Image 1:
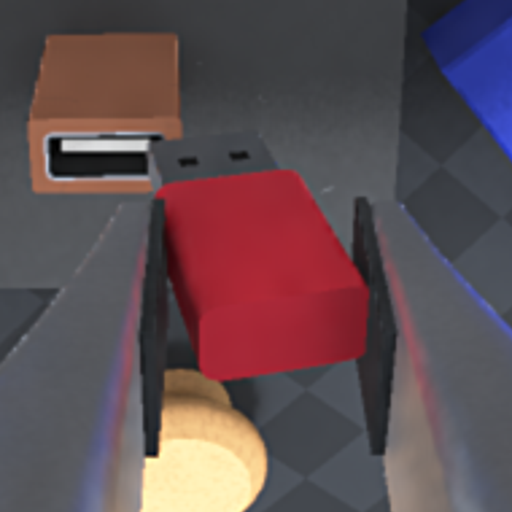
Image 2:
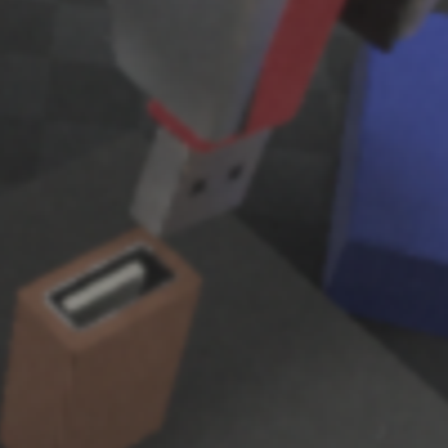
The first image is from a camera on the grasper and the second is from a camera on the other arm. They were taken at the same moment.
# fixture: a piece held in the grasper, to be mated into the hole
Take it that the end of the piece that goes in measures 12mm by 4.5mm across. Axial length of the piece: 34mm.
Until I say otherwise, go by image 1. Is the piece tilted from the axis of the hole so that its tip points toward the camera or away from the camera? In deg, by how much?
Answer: Away, 1 degree
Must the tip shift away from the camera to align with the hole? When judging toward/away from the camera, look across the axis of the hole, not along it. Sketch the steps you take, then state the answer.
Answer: Image 1: tip at (202, 153), hole at (105, 156)
Image 2: tip at (184, 209), hole at (111, 286)
Let g be the gap along the axis, d the offset away from image 1's camera, and s the offset to the right in image 1
s ≈ 10.5 mm
In image 1 it looks -1.0 mm out along the axis: 0.46 g + 0.88 d - 0.08 s = -1.0
In image 2 it looks 9.1 mm out along the axis: 0.66 g - 0.5 d + 0.56 s = 9.1
Solving: g = 3.4 mm, d = -2.0 mm
Answer: Yes
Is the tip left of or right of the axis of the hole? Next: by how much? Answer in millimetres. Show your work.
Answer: Tip at (202, 153), hole at (105, 156)
Gap along the axis ≈ 3.4 mm
Pushed straight in, it lands at (201, 139)
Its miss has a component of 96.2 px right
Scale that way ≈ 9.16 px/mm
Offset = 96.2 / 9.16 = 10.5 mm
Answer: Right, 10.5 mm
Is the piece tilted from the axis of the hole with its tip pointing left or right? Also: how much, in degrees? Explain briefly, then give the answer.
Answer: Tip at (202, 153)
30 mm back along its center line: (275, 308)
If it were straight, that would be at (216, 315)
The difference has a component of 58.5 px right
At about 11.84 px/mm, that's 58.5 / 11.84 = 4.9 mm
Its tail end leans asin(4.9 / 30) = 9° that way, so its tip points left
Answer: Left, 9 degrees
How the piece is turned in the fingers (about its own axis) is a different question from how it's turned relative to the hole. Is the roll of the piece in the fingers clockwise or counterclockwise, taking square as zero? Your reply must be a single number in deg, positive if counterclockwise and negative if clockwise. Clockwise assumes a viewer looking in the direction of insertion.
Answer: 1
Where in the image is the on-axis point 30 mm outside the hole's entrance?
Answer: (94, 313)
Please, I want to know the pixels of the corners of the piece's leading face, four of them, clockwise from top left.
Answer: (146, 141), (257, 128), (257, 166), (148, 178)
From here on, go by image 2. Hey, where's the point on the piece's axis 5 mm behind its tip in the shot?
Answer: (198, 171)
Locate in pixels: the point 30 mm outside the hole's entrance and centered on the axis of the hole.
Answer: (161, 51)
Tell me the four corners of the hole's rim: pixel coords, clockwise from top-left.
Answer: (44, 296), (142, 244), (176, 276), (78, 331)
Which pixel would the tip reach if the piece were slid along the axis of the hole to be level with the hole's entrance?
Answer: (178, 232)
